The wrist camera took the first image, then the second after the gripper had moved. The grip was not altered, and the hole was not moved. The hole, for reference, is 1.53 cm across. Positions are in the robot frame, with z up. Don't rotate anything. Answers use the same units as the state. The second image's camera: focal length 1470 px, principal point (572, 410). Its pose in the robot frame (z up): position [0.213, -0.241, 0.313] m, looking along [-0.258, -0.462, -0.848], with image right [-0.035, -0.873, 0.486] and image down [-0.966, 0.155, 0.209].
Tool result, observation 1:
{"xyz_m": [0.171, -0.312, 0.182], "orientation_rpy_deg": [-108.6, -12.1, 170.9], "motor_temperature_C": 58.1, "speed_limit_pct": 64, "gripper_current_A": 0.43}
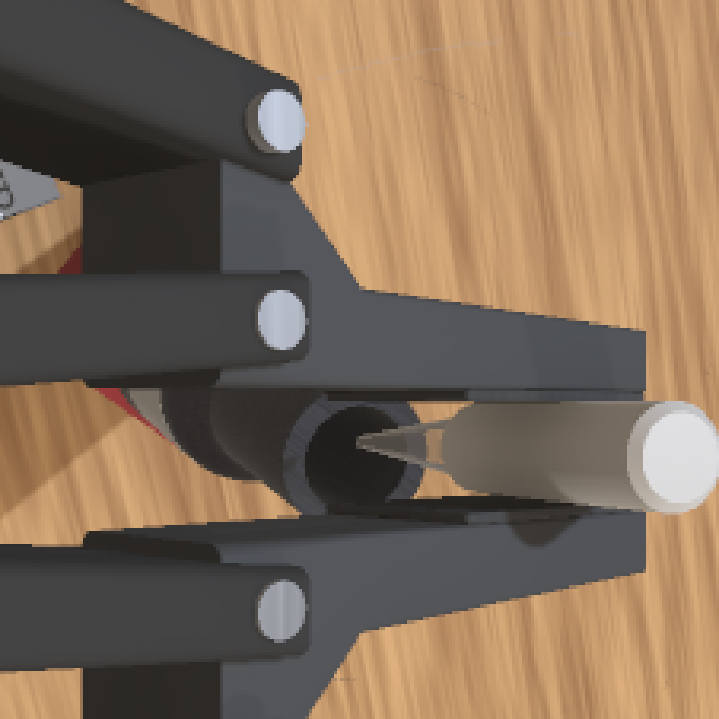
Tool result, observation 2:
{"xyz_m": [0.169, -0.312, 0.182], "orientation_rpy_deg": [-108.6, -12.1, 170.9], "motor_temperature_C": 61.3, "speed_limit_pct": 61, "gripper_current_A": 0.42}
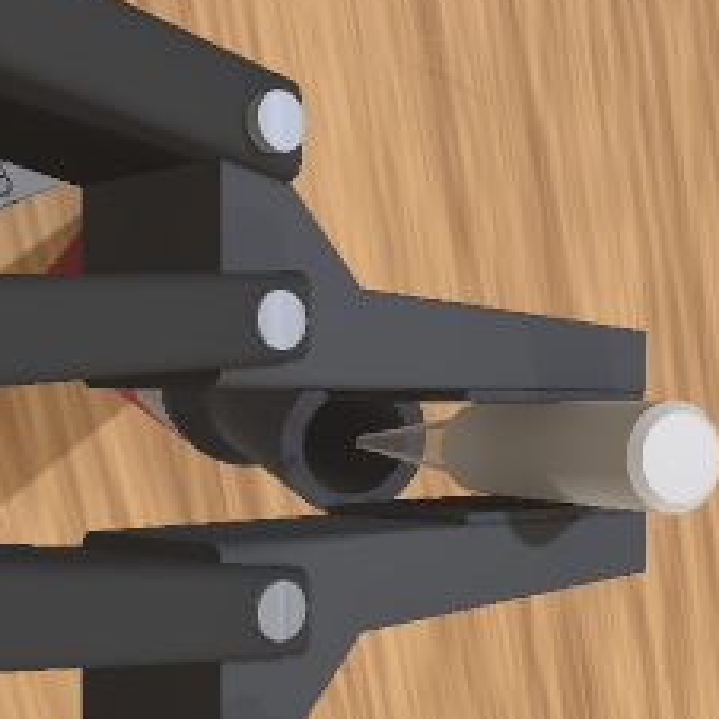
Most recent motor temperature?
61.3 C
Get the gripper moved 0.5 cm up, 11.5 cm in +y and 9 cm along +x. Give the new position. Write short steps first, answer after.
Now at [0.169, -0.312, 0.182]
Move by [0.090, 0.115, 0.005]
x: 0.169 + 0.090 = 0.259
y: -0.312 + 0.115 = -0.197
z: 0.182 + 0.005 = 0.187
Answer: [0.259, -0.197, 0.187]
